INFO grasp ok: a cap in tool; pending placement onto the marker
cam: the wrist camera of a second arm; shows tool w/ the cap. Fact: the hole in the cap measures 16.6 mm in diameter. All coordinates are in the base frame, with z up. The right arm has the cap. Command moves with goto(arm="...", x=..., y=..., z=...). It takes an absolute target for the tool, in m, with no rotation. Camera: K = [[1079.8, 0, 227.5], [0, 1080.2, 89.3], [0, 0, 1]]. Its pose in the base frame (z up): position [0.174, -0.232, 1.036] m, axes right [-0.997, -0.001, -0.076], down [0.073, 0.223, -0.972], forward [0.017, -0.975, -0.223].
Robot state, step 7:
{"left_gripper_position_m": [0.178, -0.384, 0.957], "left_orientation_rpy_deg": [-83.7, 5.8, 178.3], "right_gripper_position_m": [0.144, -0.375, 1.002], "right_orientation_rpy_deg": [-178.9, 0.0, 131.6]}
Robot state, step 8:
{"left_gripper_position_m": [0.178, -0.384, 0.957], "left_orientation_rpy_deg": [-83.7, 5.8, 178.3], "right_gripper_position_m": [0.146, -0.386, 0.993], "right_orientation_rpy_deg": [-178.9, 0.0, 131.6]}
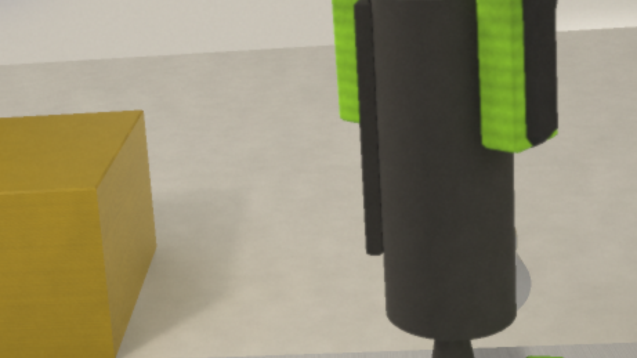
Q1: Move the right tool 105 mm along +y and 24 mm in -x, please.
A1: goto(arm="right", x=0.122, y=-0.281, z=0.993)
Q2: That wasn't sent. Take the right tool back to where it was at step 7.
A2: goto(arm="right", x=0.144, y=-0.375, z=1.002)
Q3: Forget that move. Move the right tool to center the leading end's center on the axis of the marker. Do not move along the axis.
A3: goto(arm="right", x=0.146, y=-0.386, z=0.993)
